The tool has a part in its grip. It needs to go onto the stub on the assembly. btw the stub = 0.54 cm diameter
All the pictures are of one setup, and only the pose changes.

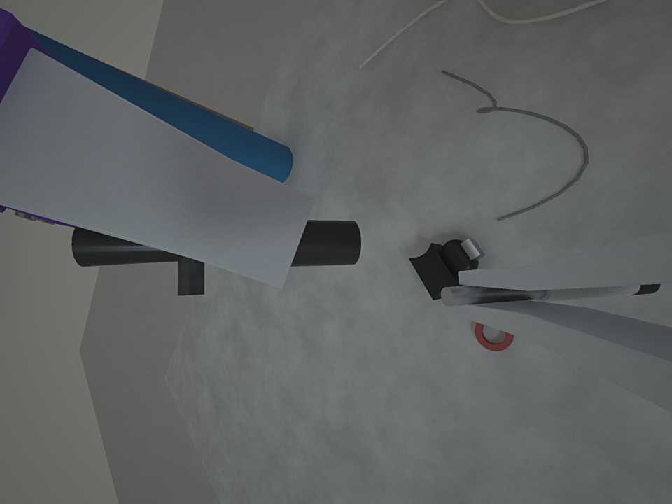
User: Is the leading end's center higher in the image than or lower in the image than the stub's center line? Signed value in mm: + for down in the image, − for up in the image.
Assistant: -16
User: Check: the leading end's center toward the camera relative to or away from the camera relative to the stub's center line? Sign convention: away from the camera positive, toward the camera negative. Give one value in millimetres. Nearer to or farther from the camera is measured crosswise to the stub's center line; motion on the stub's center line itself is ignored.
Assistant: 9
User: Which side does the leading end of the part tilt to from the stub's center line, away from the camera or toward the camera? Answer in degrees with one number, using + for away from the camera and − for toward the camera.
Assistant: 0
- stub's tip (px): [446, 296]
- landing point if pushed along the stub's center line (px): [426, 242]

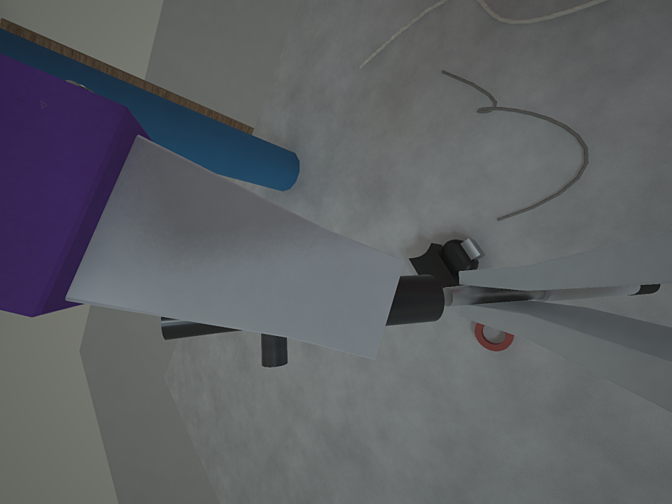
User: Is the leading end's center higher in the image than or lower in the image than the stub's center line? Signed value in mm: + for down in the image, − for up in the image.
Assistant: 0
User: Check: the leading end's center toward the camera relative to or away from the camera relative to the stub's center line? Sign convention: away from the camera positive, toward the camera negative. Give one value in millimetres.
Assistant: 0
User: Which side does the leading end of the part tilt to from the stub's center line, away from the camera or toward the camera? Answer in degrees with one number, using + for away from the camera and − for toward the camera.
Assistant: 0
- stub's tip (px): [446, 296]
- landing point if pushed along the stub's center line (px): [446, 296]

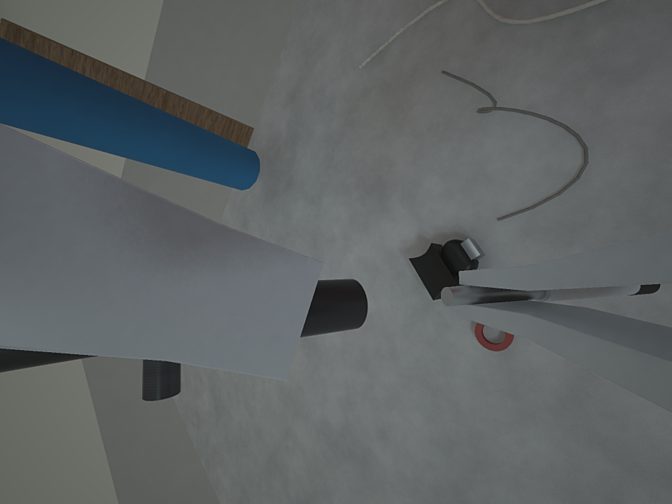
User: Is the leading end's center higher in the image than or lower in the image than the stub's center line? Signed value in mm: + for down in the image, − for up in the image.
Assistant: 0
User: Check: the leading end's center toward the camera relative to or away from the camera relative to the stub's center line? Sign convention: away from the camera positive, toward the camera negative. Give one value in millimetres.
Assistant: 1
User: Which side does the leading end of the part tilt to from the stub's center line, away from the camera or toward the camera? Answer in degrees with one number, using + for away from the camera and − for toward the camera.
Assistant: 17
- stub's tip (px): [446, 296]
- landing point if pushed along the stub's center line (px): [444, 297]
